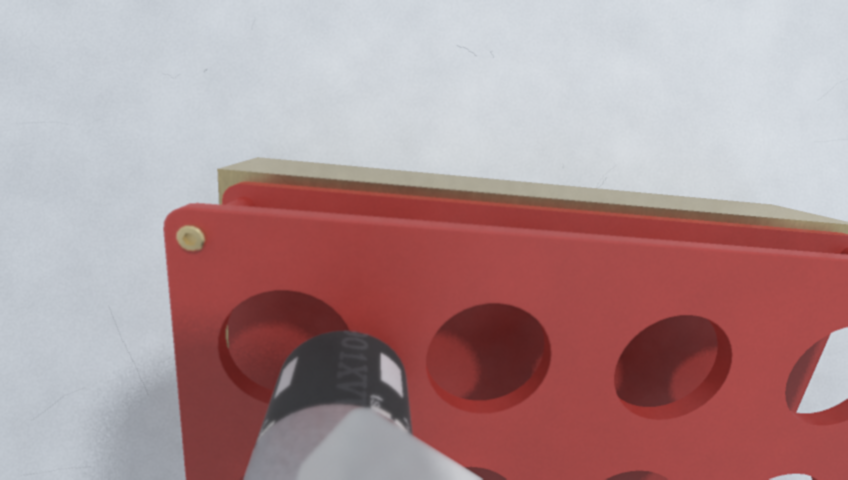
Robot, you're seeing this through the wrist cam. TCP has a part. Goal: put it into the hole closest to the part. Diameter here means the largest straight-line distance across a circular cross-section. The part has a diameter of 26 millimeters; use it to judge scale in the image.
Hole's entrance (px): (287, 351)
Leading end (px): (344, 383)
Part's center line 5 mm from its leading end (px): (342, 400)
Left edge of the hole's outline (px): (219, 333)
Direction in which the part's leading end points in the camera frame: [-0.11, -0.35, 0.93]
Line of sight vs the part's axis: 39.9°
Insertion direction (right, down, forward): [-0.07, -0.29, 0.95]
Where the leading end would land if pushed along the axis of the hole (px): (345, 377)
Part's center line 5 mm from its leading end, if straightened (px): (341, 399)
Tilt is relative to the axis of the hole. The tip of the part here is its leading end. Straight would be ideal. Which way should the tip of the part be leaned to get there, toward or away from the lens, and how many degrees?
Away from the lens, 2.4°
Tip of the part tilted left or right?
Left
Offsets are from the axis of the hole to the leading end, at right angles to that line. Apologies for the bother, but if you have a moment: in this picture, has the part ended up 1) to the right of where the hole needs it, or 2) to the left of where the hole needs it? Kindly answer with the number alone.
1
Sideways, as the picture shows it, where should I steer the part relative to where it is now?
Further left
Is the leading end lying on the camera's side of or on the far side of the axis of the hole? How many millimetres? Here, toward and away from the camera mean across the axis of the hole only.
Far side, 3 mm
